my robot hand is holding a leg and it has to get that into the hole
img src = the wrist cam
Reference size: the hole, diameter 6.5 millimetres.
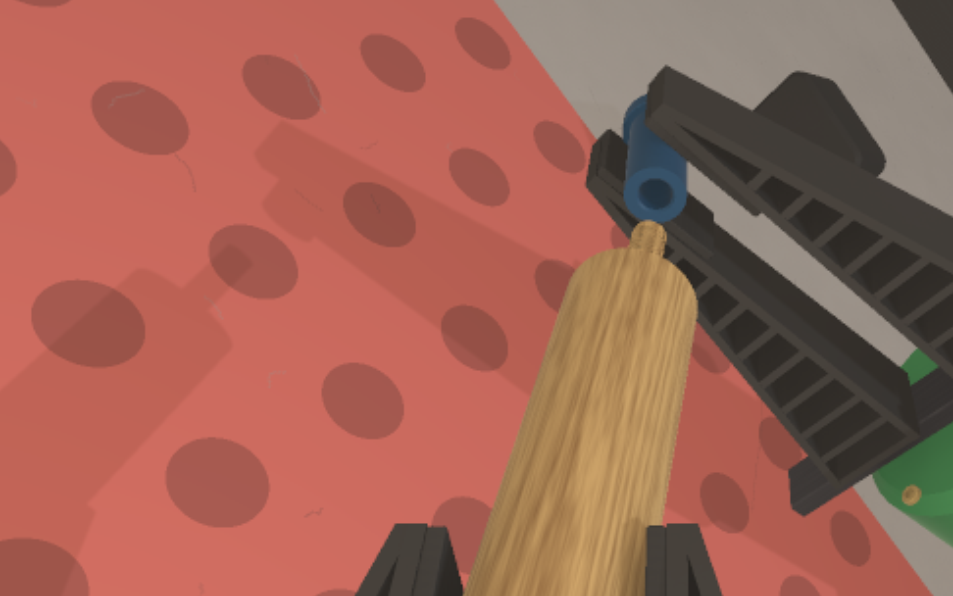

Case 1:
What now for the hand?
Tilt the leg's tail end 5.6 degrees to the right and 3.5 degrees away from the viewer, pivoting on its tip. Move the leg 0.6 mm to the right and 3.4 mm away from the viewer. Then guide it straight in.
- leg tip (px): [649, 235]
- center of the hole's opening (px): [655, 195]
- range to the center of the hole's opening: 18.8 cm
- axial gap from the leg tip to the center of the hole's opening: 18.0 mm
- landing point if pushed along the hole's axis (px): [653, 179]
